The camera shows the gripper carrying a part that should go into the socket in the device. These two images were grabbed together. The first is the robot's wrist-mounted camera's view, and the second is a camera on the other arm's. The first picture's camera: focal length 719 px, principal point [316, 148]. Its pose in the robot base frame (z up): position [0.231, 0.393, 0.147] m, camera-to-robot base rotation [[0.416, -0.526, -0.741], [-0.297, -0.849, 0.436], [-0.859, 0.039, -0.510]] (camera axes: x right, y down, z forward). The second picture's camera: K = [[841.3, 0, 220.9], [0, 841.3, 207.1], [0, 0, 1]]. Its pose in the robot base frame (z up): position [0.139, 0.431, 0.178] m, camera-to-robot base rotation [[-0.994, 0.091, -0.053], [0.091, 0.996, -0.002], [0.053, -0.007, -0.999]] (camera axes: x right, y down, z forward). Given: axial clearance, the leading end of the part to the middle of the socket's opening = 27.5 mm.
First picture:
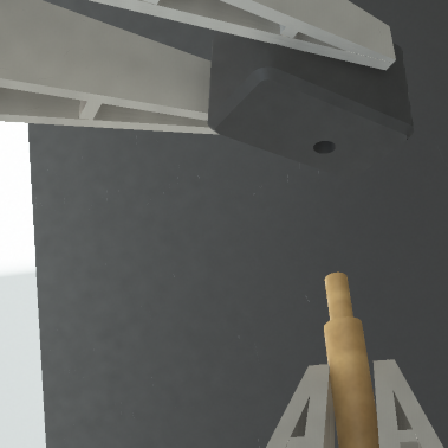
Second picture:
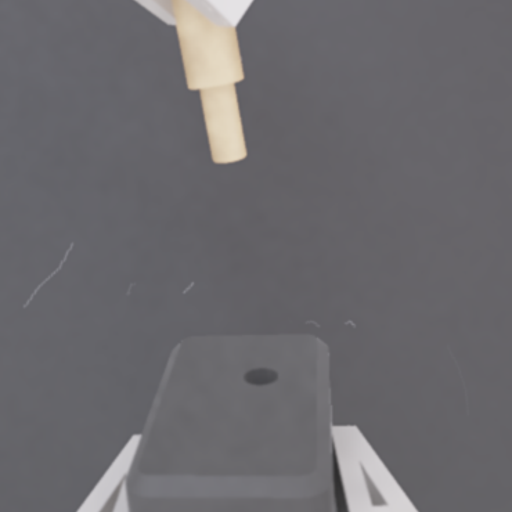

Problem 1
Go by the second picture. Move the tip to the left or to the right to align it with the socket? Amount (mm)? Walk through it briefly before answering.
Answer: Tip at [229, 158], socket at [261, 376]
Gap along the axis ≈ 27.5 mm
Pushed straight in, it lands at [245, 378]
Its miss has a component of 15.6 px to the left
Scale that way ≈ 8.24 px/mm
Offset = 15.6 / 8.24 = 1.9 mm
Answer: right, 1.9 mm

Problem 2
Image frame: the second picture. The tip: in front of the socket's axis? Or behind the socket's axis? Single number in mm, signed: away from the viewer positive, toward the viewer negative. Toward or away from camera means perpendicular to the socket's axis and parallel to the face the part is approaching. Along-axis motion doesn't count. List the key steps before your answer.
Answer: The second picture: tip at [229, 158], socket at [261, 376]
The first picture: tip at [335, 277], socket at [324, 147]
Let g be the gap along the axis, d the offset away from the second picture's camera, and s the offset to the right in the second picture
s ≈ -1.9 mm
In the second picture it looks 24.1 mm out along the axis: 0.88 g + 0.47 d = 24.1
In the first picture it looks 0.7 mm across the axis (right is positive): 0.85 d - 0.52 s = 0.7
Solving: g = 27.6 mm, d = -0.3 mm
Answer: -0.3

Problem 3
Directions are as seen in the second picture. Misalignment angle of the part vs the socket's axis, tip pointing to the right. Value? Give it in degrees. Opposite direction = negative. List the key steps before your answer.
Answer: Tip at [229, 158]
10 mm back along its center line: [213, 70]
If it were straight, that would be at [223, 69]
The difference has a component of 9.9 px to the left
At about 9.19 px/mm, that's 9.9 / 9.19 = 1.1 mm
Its back end leans asin(1.1 / 10) = 6° that way, so its tip points to the right
Answer: 6

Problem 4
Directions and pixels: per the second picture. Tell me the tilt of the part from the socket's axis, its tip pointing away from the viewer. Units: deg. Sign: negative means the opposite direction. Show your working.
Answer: If it were straight, the part would be seen about 77° from end-on
It's seen about 78° from end-on
Its back end leans 78 - 77 = 1° away from the viewer, so its tip points toward the viewer
Answer: -1
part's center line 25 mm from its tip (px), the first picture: [358, 431]
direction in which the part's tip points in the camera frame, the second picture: [0.18, 0.95, 0.26]
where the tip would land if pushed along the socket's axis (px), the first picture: [327, 141]
